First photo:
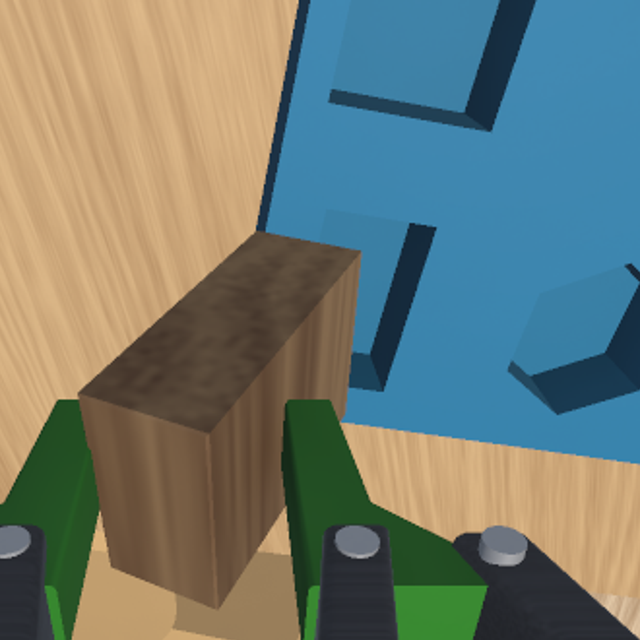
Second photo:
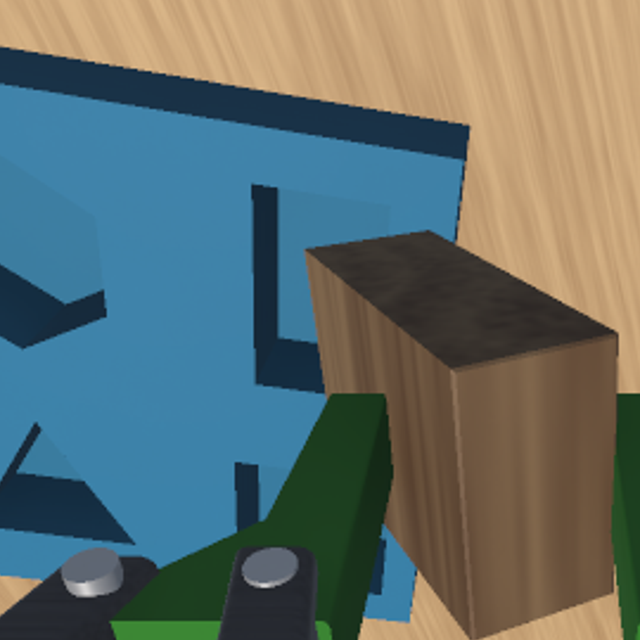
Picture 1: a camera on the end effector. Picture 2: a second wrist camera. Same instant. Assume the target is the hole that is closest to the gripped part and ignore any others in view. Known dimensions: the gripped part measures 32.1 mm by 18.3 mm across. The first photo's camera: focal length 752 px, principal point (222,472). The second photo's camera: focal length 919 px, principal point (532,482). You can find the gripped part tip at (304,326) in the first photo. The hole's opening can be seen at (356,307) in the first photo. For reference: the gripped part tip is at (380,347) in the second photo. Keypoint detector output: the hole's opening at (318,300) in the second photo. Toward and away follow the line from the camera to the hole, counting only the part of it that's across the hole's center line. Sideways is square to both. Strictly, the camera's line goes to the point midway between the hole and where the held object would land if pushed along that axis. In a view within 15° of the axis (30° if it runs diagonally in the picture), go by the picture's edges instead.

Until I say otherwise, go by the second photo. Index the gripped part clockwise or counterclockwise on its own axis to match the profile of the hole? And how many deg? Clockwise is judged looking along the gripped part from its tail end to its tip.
clockwise, 9 degrees

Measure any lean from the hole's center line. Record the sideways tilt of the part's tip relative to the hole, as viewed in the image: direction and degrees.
Left, 22°

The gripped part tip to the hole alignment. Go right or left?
left

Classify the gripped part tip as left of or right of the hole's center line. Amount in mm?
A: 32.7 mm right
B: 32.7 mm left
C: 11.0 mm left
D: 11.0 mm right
D

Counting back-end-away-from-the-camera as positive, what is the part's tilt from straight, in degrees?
-19 degrees
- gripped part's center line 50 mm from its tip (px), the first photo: (156,505)
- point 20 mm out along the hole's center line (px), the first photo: (374,354)
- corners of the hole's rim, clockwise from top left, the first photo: (326,208), (437,227), (383,392), (286,378)
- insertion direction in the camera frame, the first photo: [0.00, -0.58, 0.82]
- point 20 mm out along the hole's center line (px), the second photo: (291,361)
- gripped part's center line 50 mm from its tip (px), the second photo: (538,491)
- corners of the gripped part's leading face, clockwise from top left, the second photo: (303,248), (428,229), (445,430), (334,457)
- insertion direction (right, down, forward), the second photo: [0.00, -0.58, 0.81]
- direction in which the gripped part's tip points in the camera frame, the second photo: [-0.46, -0.42, 0.78]
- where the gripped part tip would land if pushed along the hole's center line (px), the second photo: (390,310)
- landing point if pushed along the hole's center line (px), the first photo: (298,298)
